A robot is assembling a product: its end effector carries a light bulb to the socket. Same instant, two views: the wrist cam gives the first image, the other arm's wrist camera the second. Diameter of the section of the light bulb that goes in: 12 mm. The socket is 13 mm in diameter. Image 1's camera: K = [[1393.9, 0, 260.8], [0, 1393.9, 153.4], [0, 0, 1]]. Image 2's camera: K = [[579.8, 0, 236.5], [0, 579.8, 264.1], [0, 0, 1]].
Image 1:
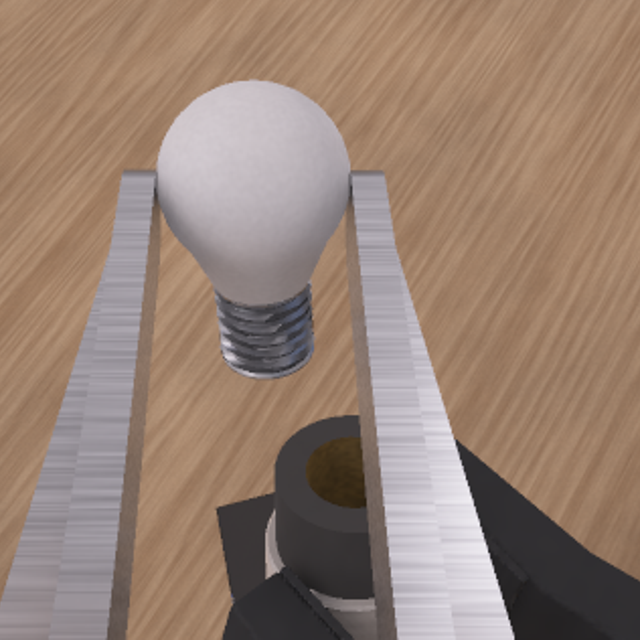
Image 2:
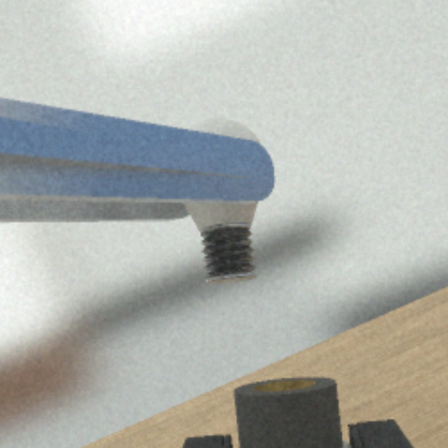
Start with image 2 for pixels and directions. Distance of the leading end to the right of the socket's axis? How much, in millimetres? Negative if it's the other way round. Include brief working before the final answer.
Leading end at x=231, y=280, socket at x=284, y=385
Gap along the axis ≈ 23.2 mm
Pushed straight in, it lands at x=242, y=385
Its miss has a component of 42.2 px to the left
Scale that way ≈ 4.65 px/mm
Offset = 42.2 / 4.65 = 9.1 mm
Answer: -9.1
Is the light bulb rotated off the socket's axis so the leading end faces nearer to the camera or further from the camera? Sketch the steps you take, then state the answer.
Leading end at x=231, y=280
30 mm back along its center line: x=216, y=150
If it were straight, that would be at x=218, y=148
The difference has a component of 1.7 px further from the camera
At about 1.15 px/mm, that's 1.7 / 1.15 = 1.5 mm
Its tail end leans asin(1.5 / 30) = 3° that way, so its leading end points nearer to the camera
Answer: Nearer
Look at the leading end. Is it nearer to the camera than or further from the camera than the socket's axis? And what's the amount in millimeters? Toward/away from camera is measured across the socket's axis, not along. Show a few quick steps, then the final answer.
Image 2: leading end at x=231, y=280, socket at x=284, y=385
Image 1: leading end at x=268, y=351, socket at x=353, y=471
Let g be the gap along the axis, d the offset away from image 2's camera, and s the offset to the right in image 2
s ≈ -9.1 mm
In image 2 it looks 23.9 mm out along the axis: 0.99 g + 0.15 d + 0.01 s = 23.9
In image 1 it looks -10.9 mm across the axis (right is positive): -0.75 d + 0.67 s = -10.9
Solving: g = 23.3 mm, d = 6.4 mm
Answer: Further, 6.4 mm
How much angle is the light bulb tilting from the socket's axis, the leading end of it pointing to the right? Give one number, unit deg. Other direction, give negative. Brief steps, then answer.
Leading end at x=231, y=280
30 mm back along its center line: x=216, y=150
If it were straight, that would be at x=218, y=148
The difference has a component of 1.9 px to the left
At about 4.39 px/mm, that's 1.9 / 4.39 = 0.4 mm
Its tail end leans asin(0.4 / 30) = 1° that way, so its leading end points to the right
Answer: 1
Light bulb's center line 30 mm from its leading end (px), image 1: x=250, y=146
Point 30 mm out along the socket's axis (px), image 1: x=356, y=298
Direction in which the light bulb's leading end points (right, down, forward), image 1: [0.07, 0.85, 0.53]
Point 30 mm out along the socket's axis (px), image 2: x=269, y=243
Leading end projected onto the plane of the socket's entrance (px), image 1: x=272, y=482
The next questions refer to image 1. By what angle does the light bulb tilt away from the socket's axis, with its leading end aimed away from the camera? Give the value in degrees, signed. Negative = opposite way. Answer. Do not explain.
-1
